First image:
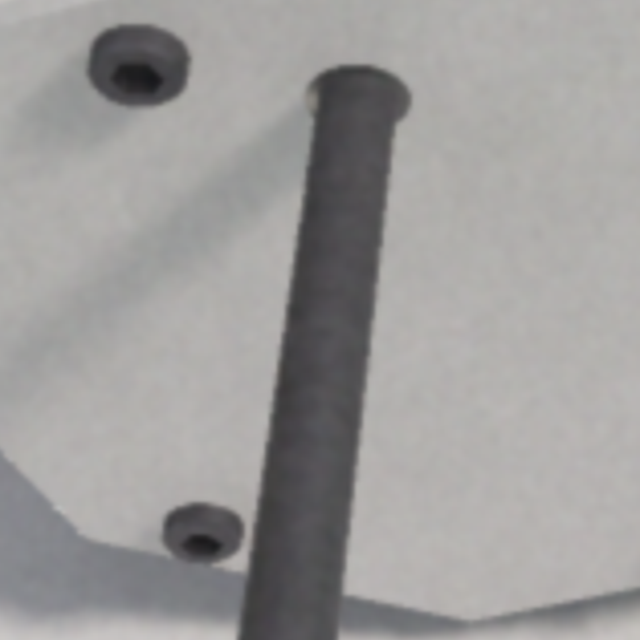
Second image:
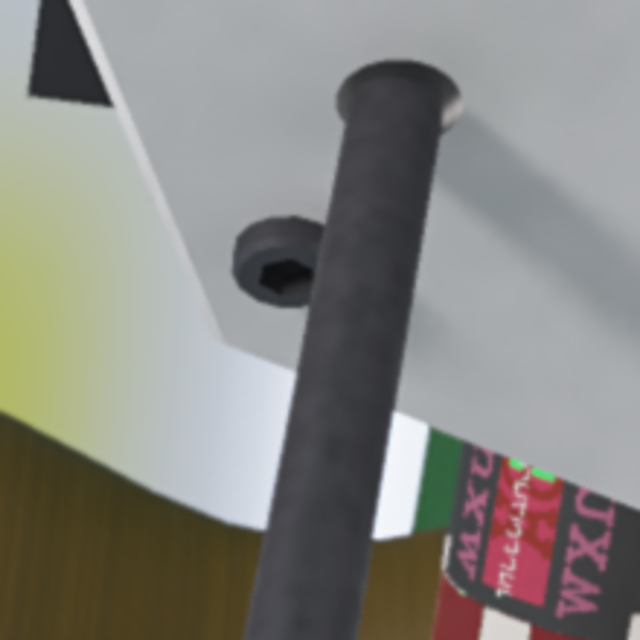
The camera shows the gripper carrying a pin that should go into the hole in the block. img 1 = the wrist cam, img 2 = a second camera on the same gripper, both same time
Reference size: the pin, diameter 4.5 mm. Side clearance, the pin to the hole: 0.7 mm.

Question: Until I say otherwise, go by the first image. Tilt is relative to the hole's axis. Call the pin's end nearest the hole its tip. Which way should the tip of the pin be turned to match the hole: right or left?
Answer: Left
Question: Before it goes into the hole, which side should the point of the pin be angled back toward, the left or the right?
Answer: It should be angled back toward the left.
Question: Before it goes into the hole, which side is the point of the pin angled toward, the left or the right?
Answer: It's angled toward the right.
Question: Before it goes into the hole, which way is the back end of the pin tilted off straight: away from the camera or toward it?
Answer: The back end is tilted 6° toward the camera.
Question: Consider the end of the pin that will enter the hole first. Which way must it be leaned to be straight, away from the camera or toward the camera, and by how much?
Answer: Toward the camera, 6°
